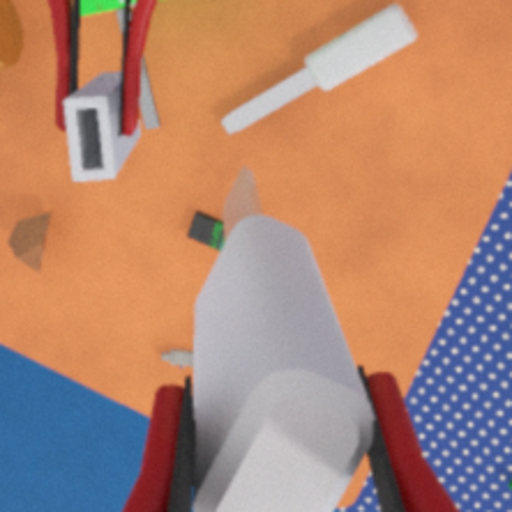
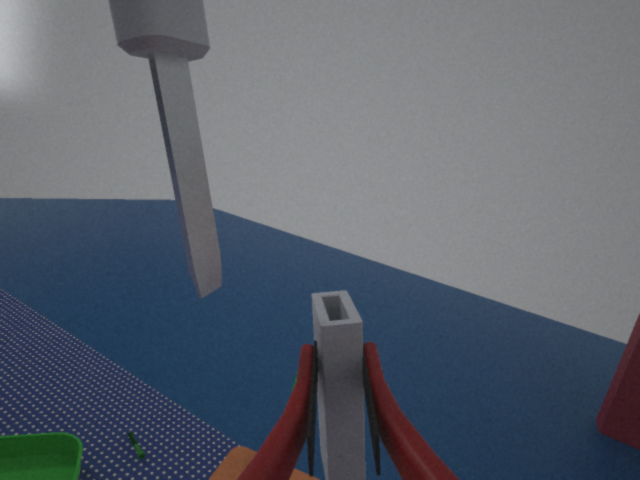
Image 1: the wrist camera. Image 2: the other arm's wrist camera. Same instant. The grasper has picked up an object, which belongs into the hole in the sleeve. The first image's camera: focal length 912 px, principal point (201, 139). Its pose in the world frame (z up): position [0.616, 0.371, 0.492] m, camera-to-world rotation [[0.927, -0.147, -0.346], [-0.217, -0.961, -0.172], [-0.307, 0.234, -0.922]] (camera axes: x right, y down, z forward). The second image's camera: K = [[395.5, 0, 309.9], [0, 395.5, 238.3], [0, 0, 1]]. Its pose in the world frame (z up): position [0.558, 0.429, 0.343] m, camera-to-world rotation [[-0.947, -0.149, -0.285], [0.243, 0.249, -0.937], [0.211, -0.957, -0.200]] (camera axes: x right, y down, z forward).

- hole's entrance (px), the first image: (89, 139)
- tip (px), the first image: (235, 183)
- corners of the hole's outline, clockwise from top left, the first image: (75, 109), (96, 107), (103, 168), (82, 170)
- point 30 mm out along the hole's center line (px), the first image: (64, 167)
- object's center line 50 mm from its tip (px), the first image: (248, 255)
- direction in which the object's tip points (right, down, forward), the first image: [0.00, -0.21, 0.98]
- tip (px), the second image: (210, 291)
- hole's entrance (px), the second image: (334, 306)
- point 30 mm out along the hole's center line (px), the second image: (330, 190)
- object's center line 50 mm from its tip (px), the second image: (176, 102)
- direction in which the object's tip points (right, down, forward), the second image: [0.10, 0.96, 0.25]
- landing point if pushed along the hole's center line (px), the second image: (211, 299)
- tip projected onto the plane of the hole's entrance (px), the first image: (236, 180)
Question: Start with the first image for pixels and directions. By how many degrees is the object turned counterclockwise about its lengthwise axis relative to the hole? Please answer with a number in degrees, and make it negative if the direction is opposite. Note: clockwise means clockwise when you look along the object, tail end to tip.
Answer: -31
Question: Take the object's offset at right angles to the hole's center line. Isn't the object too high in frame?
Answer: No
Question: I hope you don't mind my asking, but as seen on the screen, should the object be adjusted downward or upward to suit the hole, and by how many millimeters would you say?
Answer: Upward, 9.5 mm
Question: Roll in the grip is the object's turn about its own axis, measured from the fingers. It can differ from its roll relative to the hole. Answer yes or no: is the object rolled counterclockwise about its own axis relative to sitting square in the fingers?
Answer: no
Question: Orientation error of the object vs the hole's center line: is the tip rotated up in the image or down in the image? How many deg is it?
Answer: up, 1°
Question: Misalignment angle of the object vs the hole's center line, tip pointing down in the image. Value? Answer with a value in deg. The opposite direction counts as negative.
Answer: -1
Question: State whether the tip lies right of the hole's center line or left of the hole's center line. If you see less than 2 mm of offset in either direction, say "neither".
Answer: right
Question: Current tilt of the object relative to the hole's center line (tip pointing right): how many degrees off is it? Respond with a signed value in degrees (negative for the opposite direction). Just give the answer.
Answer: -3
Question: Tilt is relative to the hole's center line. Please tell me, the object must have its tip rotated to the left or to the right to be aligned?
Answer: To the right.
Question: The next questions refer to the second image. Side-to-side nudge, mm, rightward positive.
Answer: 32.4 mm
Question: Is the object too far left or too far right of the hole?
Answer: left
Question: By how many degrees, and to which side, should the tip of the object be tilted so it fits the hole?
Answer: 3° to the left
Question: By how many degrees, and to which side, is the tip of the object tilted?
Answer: 3° to the right
